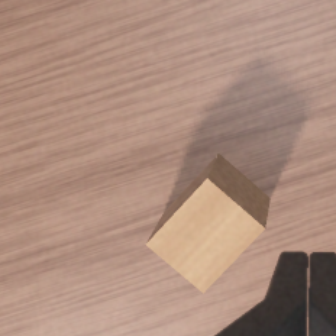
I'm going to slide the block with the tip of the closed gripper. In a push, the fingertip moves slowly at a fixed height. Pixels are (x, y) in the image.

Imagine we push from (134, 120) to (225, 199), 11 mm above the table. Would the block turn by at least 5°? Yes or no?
Yes
